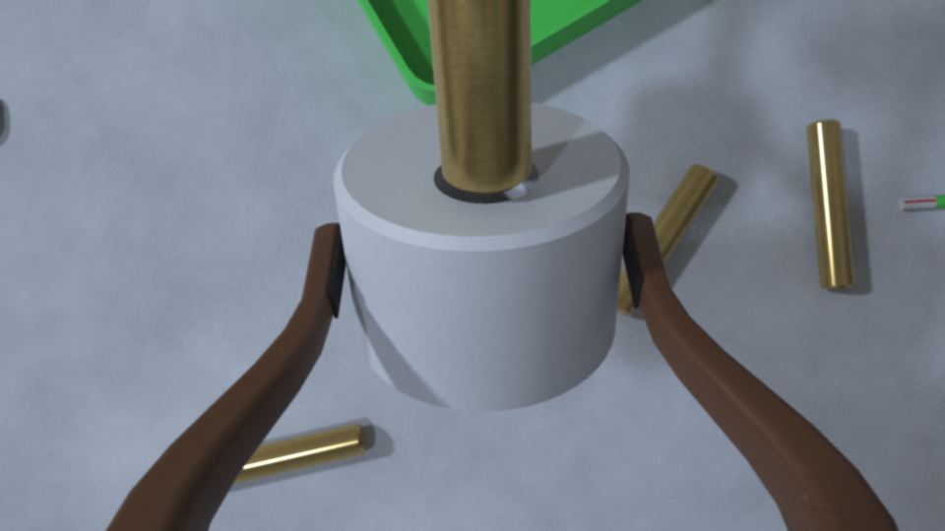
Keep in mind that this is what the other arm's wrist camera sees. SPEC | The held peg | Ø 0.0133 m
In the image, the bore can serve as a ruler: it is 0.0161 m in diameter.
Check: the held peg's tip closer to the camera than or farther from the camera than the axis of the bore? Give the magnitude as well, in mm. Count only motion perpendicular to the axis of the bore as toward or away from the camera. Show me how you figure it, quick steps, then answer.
Tip at (487, 174), bore at (486, 175)
Gap along the axis ≈ 2.1 mm
Pushed straight in, it lands at (487, 187)
Its miss has a component of 11.3 px closer to the camera
Scale that way ≈ 3.37 px/mm
Offset = 11.3 / 3.37 = 3.4 mm
=> 3.4 mm closer
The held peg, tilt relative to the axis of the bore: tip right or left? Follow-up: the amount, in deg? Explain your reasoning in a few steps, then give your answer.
Tip at (487, 174)
20 mm back along its center line: (480, 44)
If it were straight, that would be at (483, 43)
The difference has a component of 2.4 px left
At about 7.52 px/mm, that's 2.4 / 7.52 = 0.3 mm
Its back end leans asin(0.3 / 20) = 1° that way, so its tip points right
=> 1° right
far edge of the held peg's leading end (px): (486, 156)
